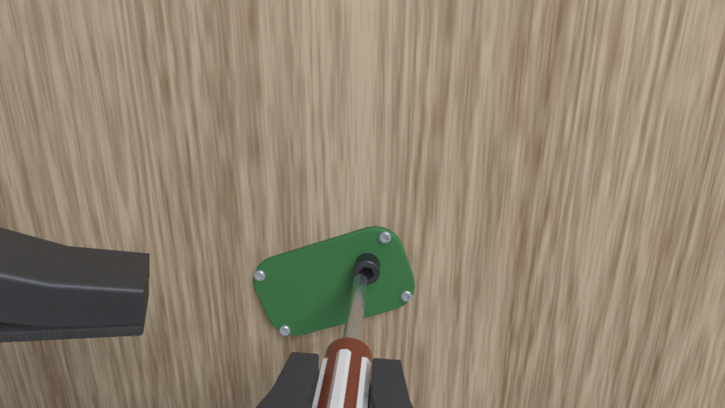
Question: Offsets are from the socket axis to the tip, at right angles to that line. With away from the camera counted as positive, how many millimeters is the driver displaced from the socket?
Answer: 2.9 mm
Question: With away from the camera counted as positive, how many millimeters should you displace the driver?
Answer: -2.9 mm
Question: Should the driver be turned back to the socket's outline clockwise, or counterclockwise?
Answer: counterclockwise
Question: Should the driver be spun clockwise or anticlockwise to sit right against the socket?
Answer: anticlockwise
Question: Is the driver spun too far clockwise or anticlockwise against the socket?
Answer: clockwise
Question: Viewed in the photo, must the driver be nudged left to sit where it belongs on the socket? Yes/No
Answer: No
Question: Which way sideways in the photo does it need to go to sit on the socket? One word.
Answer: right
